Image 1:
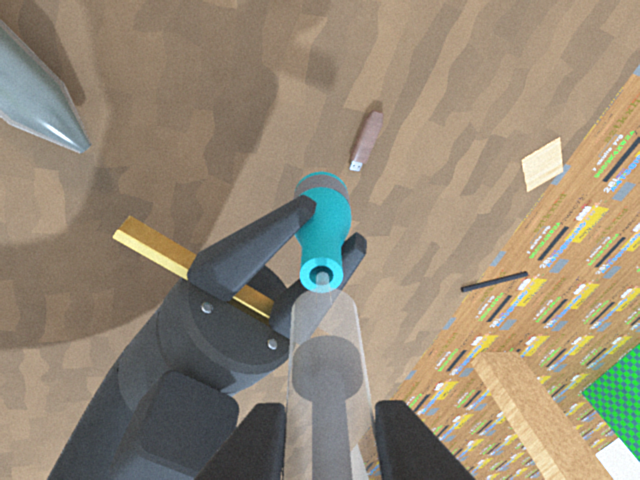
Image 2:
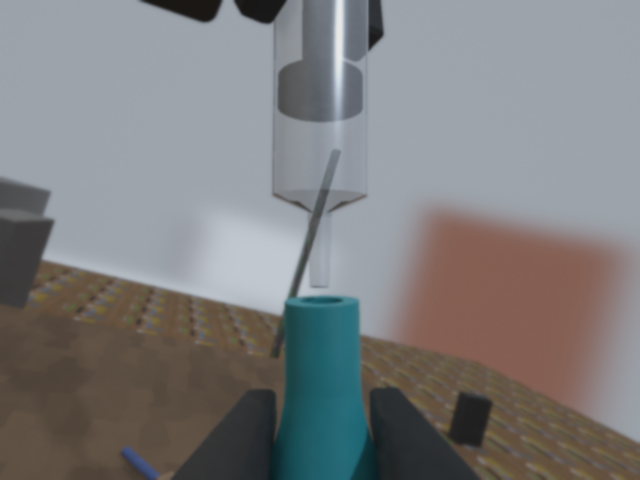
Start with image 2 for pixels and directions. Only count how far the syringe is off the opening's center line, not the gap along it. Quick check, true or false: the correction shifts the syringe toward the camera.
True
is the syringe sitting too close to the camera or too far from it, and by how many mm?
too far from the camera, 1.2 mm
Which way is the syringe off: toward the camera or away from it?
Away from the camera, 1.2 mm.
